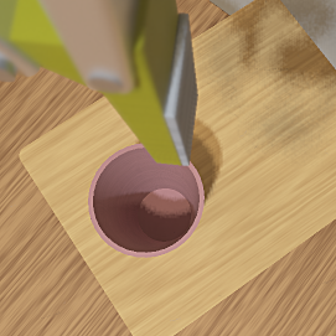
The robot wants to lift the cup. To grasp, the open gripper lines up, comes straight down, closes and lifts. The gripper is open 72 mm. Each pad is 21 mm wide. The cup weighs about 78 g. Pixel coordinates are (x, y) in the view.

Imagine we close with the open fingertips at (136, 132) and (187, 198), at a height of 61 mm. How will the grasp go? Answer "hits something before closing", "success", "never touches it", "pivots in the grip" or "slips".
hits something before closing
